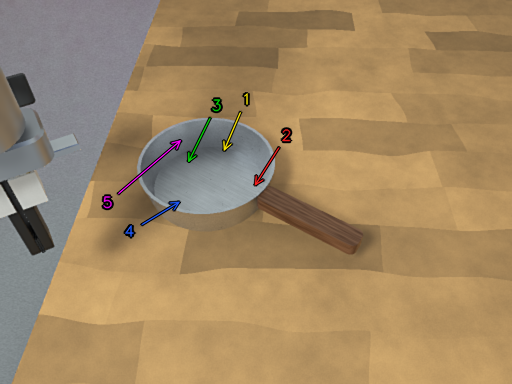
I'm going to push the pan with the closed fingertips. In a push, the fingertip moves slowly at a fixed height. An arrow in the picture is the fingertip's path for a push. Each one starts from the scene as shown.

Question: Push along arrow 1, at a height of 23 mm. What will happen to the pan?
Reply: It slides along with almost no turn.

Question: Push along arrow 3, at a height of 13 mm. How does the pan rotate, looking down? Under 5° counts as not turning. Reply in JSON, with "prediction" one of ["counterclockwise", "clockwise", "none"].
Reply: {"prediction": "counterclockwise"}
